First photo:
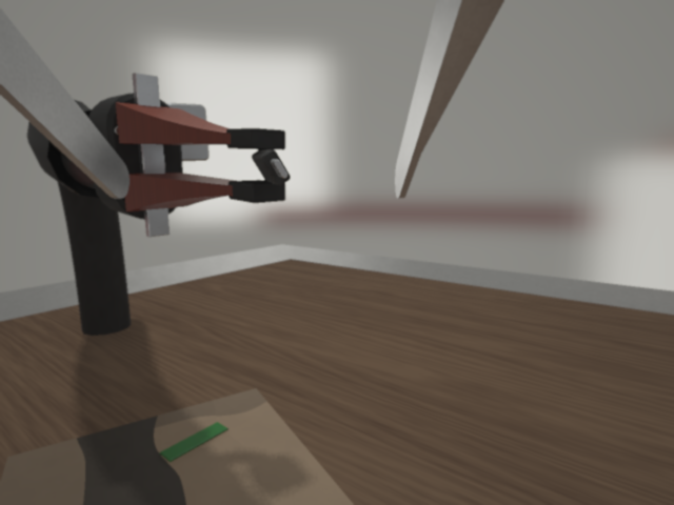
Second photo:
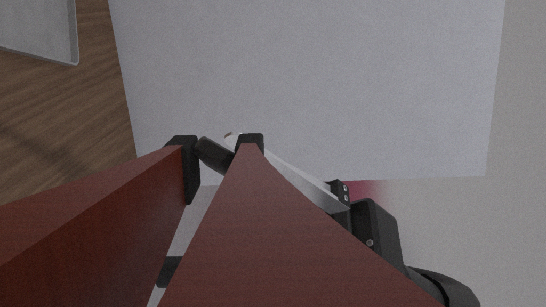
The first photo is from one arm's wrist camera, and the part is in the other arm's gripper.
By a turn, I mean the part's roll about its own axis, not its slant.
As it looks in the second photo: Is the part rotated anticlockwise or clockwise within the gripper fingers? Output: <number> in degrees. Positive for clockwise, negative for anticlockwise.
31.8

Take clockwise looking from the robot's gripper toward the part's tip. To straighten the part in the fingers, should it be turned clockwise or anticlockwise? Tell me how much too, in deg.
Anticlockwise, 31.8°

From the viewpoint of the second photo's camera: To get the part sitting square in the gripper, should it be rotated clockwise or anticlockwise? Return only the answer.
Anticlockwise

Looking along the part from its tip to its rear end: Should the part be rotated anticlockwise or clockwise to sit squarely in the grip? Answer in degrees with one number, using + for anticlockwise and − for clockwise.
-31.8
